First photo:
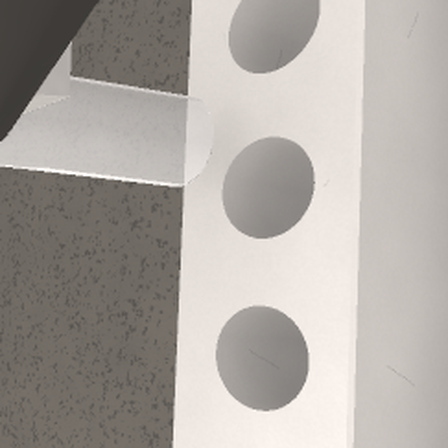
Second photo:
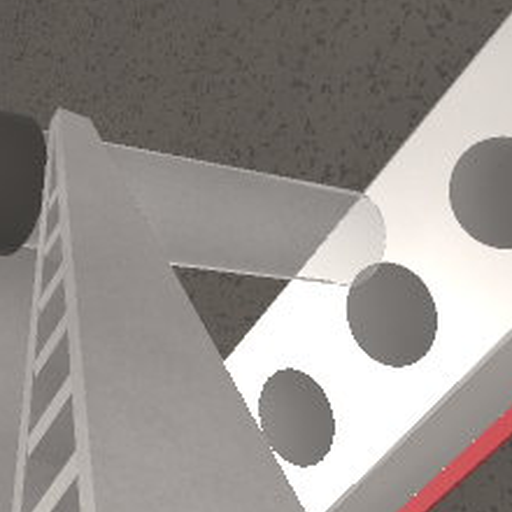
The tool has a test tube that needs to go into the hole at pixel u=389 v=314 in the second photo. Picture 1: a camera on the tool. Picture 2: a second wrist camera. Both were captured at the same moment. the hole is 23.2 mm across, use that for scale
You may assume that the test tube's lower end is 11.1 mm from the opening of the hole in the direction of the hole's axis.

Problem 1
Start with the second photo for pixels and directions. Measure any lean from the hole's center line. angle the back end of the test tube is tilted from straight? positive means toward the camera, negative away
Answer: -7°
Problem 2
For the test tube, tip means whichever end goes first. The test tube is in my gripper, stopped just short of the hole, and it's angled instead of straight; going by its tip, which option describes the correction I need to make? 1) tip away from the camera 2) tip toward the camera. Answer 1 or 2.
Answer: 1
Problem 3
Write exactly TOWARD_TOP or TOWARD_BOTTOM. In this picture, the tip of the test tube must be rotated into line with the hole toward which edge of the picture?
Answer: TOWARD_TOP
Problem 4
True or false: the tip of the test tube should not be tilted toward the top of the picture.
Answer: False
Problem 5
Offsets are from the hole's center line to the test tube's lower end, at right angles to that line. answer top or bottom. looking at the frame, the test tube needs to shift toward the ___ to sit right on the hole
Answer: bottom
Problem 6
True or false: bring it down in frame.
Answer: True
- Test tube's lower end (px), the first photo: (185, 142)
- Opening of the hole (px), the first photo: (265, 187)
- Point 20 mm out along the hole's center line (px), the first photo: (205, 175)
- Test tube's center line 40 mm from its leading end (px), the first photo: (33, 120)
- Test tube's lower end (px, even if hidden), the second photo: (350, 238)
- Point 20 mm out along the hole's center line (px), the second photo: (336, 320)
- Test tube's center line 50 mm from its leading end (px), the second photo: (170, 209)
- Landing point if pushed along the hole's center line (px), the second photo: (379, 237)
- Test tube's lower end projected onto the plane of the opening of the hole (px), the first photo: (217, 149)
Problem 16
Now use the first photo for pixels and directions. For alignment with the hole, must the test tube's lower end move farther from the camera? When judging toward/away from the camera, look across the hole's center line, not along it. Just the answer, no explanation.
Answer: No
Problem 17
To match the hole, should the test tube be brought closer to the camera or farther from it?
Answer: Closer
